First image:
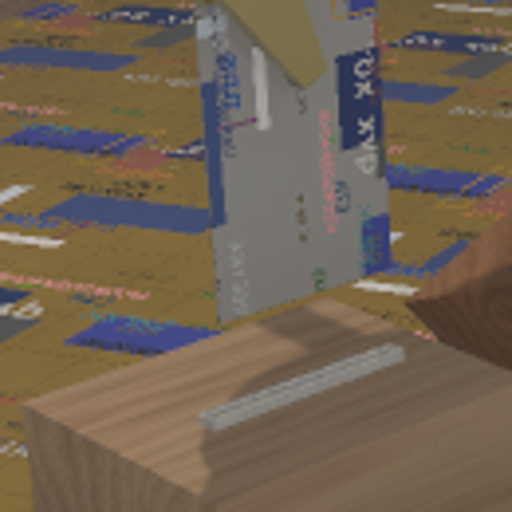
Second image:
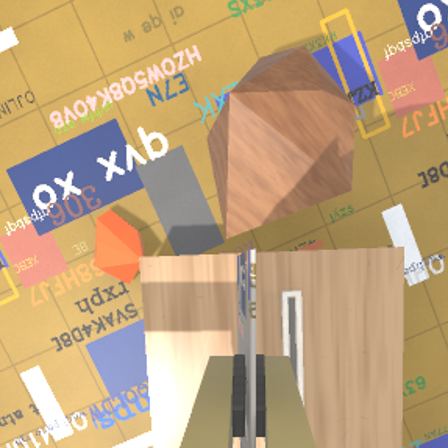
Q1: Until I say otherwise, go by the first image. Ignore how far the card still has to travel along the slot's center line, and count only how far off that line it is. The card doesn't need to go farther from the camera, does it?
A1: No, it doesn't.

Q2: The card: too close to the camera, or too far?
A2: Too far

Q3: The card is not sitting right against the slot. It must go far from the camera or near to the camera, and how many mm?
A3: Near to the camera, by 23.6 mm.

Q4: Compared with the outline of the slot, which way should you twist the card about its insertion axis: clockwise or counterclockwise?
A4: Twist it counterclockwise.

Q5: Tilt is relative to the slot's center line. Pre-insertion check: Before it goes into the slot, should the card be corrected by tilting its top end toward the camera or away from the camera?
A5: Its top end should be tilted 2° away from the camera.

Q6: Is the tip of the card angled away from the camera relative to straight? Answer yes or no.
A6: yes

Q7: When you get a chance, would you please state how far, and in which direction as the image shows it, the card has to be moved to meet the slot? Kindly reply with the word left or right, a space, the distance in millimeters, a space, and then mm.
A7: left 2.6 mm

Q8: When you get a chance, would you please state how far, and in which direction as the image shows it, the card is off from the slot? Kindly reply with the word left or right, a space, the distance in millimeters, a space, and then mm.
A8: right 2.6 mm
